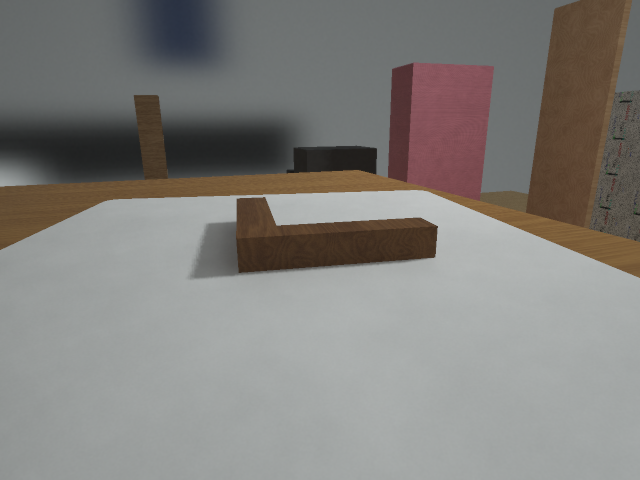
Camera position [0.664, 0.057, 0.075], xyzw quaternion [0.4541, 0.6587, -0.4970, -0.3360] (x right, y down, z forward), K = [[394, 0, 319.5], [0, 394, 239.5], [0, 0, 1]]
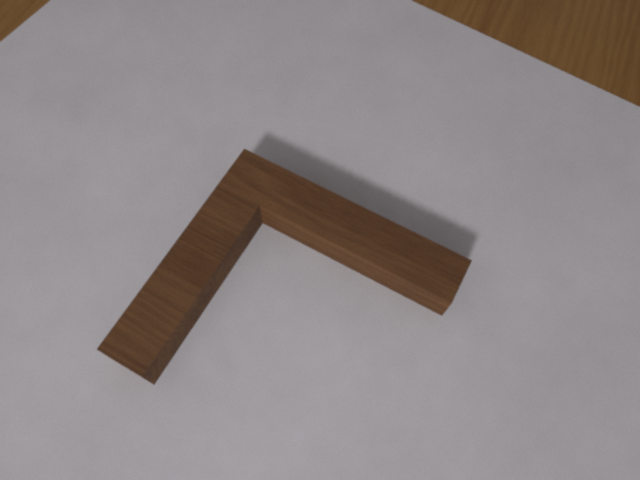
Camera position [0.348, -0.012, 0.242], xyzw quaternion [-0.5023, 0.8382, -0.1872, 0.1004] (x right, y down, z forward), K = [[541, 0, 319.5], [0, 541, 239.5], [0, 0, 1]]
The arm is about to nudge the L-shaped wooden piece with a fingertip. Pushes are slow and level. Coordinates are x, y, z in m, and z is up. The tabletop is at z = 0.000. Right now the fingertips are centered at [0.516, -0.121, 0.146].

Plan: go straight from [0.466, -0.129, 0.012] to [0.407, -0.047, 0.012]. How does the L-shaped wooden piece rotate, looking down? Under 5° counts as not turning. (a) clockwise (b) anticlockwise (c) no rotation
a
